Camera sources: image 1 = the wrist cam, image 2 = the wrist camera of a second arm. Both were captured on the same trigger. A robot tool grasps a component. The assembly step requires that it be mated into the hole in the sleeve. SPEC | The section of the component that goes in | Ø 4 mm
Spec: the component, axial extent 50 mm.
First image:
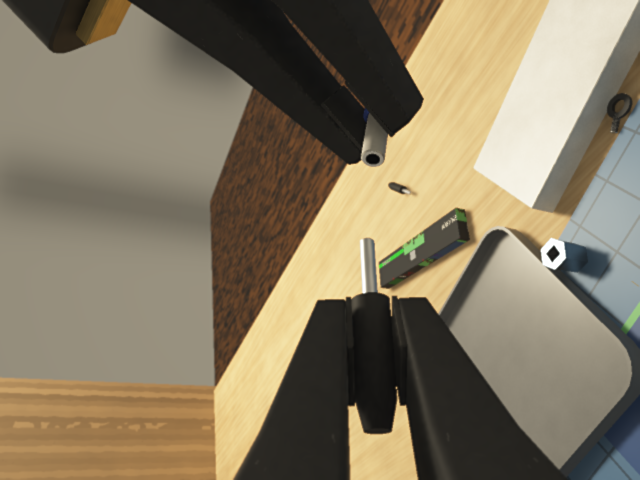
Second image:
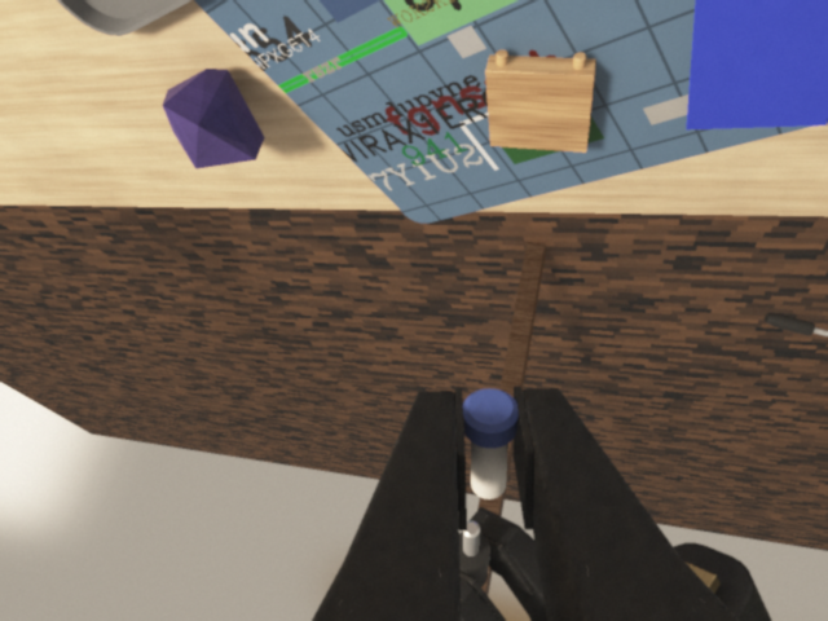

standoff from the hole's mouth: 26.4 mm
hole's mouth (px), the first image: [372, 159]
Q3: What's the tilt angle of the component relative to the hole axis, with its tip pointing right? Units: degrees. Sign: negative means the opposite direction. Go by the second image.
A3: 1
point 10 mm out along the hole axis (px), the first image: [369, 182]
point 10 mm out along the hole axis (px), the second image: [487, 510]
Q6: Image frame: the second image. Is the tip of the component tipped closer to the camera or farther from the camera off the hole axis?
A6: closer
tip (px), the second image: [471, 528]
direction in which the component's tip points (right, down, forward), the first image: [0.00, -0.86, 0.52]
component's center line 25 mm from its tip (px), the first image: [371, 326]
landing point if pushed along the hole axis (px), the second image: [471, 465]
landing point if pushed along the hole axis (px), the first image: [376, 173]
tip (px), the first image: [367, 240]
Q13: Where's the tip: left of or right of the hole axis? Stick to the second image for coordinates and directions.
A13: left
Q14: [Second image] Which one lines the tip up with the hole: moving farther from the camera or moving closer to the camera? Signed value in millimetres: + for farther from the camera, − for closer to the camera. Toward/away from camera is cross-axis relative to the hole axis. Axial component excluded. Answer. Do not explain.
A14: -4.4
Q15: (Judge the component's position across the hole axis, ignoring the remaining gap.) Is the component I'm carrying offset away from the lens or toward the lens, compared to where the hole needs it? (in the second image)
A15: It's offset away from the lens.
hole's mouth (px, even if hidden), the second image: [488, 484]
